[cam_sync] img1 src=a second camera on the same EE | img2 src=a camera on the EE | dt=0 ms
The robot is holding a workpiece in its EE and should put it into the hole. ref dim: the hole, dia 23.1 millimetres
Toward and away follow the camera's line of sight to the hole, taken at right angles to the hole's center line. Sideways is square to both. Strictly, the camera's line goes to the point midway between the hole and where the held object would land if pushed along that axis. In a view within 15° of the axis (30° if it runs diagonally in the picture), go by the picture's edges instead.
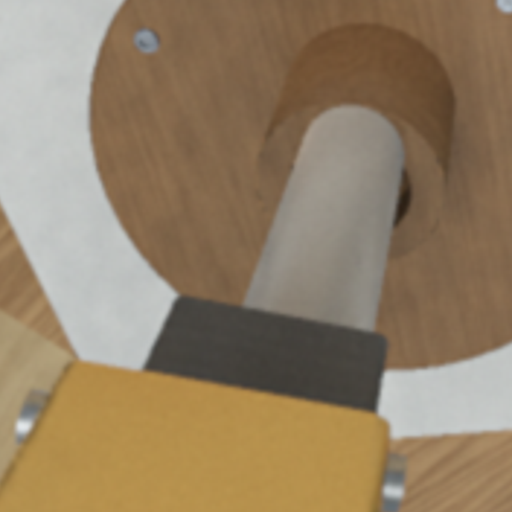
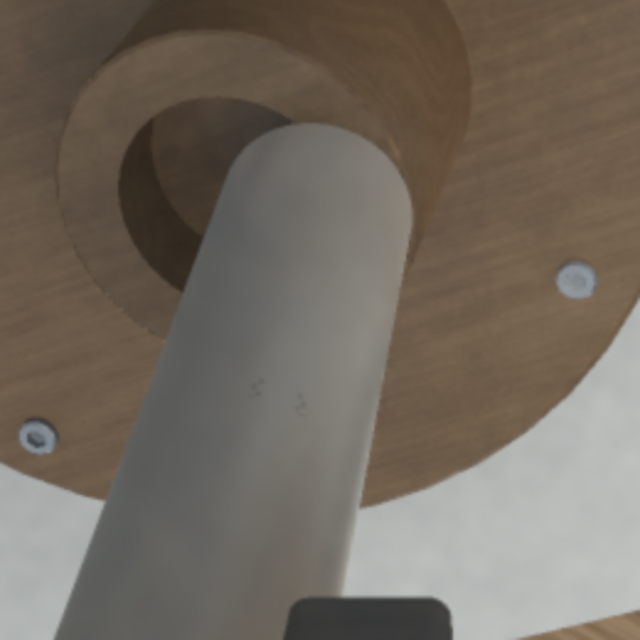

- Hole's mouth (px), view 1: (350,189)
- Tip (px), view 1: (353,153)
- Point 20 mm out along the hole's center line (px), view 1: (336,252)
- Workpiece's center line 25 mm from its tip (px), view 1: (336,218)
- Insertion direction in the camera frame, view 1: [0.02, -0.65, 0.76]
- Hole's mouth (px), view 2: (234,208)
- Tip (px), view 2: (317,212)
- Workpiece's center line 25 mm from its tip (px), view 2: (282,336)
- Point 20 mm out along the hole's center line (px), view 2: (176,305)
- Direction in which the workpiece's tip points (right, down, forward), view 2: [0.01, -0.57, 0.82]
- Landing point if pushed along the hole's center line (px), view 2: (319,207)
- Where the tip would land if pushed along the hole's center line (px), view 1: (354,150)

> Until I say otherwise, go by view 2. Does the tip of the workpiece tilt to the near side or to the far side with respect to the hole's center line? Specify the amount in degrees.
Far side, 4 degrees

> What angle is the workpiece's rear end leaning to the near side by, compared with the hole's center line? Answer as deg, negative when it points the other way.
4

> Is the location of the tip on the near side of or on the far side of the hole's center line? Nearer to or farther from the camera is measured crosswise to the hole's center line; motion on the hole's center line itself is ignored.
Near side

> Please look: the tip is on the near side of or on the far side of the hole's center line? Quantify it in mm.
Near side, 5 mm

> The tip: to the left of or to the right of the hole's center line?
Right

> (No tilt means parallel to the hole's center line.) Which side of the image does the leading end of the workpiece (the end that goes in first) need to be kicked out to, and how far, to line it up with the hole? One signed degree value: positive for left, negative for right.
-5°
